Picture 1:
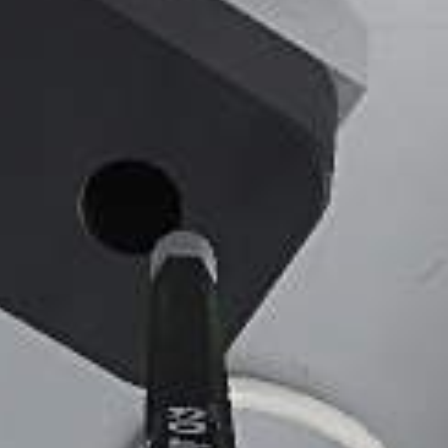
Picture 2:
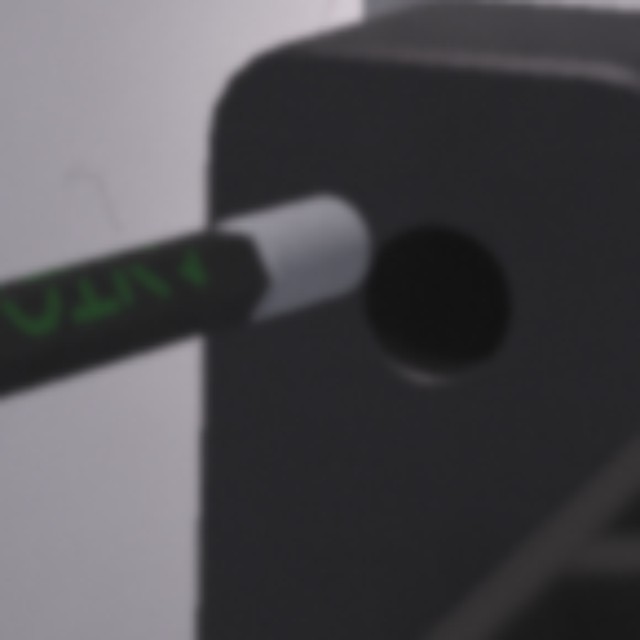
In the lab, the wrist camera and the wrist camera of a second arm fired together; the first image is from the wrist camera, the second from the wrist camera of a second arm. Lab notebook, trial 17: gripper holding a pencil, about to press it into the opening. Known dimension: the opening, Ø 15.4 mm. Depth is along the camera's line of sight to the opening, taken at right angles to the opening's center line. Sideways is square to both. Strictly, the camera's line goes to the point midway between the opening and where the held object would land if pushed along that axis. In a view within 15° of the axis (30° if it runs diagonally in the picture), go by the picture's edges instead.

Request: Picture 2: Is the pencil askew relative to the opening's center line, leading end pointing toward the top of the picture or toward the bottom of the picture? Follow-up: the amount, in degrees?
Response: Down, 7°
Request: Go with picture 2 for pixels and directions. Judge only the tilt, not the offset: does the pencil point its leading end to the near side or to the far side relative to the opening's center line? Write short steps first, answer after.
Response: Leading end at [335, 244]
30 mm back along its center line: [100, 311]
If it were straight, that would be at [168, 322]
The difference has a component of 60.2 px to the far side
At about 11.28 px/mm, that's 60.2 / 11.28 = 5.3 mm
Its back end leans asin(5.3 / 30) = 10° that way, so its leading end points to the near side
Answer: Near side
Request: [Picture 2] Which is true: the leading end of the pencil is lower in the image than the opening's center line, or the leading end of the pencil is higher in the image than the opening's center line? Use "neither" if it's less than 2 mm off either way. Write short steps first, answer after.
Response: Leading end at [335, 244], opening at [435, 303]
Gap along the axis ≈ 15.2 mm
Pushed straight in, it lands at [404, 211]
Its miss has a component of 96.4 px toward the top of the picture
Scale that way ≈ 10.02 px/mm
Offset = 96.4 / 10.02 = 9.6 mm
Answer: Higher
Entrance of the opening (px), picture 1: [130, 208]
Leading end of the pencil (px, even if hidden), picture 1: [182, 260]
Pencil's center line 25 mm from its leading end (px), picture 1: [184, 303]
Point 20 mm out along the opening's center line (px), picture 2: [344, 355]
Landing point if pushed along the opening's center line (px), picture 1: [193, 220]
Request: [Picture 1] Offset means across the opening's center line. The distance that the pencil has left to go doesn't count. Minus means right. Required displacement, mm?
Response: 9.7 mm
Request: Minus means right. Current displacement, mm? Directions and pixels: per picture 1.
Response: -9.7 mm
